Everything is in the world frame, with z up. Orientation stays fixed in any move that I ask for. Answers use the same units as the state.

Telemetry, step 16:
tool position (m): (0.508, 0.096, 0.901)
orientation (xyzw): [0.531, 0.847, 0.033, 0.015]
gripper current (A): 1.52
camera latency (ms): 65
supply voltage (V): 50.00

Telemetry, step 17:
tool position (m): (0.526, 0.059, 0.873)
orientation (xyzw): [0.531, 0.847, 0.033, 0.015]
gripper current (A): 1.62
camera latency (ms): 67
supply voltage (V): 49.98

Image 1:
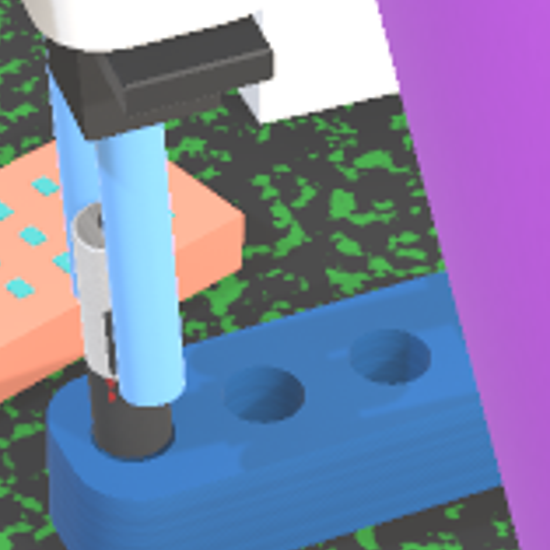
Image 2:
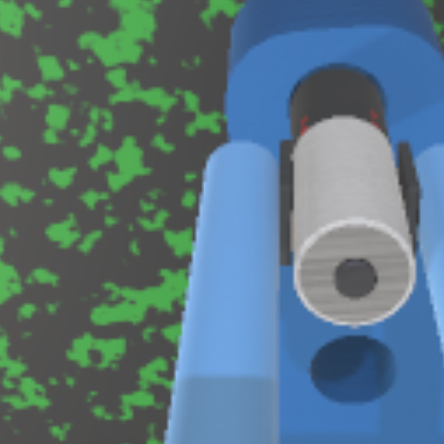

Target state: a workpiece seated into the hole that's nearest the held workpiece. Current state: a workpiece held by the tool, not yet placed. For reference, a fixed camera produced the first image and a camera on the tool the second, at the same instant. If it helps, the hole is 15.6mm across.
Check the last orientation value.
[0.531, 0.847, 0.033, 0.015]

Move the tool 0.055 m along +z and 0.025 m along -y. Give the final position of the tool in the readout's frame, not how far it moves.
(0.526, 0.034, 0.928)

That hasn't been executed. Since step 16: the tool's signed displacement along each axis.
(0.018, -0.037, -0.028)

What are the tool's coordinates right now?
(0.526, 0.059, 0.873)
